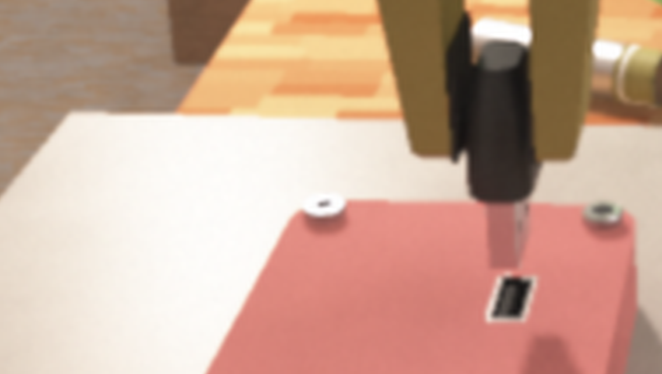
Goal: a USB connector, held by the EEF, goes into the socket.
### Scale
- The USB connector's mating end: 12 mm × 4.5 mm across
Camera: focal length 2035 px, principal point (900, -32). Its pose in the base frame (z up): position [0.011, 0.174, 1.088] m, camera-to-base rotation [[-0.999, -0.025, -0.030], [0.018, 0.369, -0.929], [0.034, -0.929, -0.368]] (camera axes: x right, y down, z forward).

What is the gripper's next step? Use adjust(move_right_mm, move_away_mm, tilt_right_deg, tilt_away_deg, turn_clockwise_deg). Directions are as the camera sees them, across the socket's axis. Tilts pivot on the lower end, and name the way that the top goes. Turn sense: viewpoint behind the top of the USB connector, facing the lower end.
adjust(-0.1, 0.2, 1, 0, 0)
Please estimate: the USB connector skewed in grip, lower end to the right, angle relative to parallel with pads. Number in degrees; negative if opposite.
+1
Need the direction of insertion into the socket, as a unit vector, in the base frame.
[0.00, 0.00, -1.00]
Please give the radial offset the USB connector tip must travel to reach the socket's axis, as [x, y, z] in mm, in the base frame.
[0.1, -0.1, 0.0]
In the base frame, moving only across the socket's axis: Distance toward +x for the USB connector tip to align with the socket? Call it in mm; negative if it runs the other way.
+0.1
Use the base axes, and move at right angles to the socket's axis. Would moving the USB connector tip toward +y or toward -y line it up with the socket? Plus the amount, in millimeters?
0.1 mm -y
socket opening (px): (511, 298)
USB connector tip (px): (510, 249)
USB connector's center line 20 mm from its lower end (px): (504, 128)
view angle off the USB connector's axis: 61 degrees
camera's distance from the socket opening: 31.5 cm
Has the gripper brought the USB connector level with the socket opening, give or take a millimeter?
no
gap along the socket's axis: 8.4 mm
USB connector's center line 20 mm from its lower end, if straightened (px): (505, 128)
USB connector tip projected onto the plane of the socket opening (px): (512, 298)
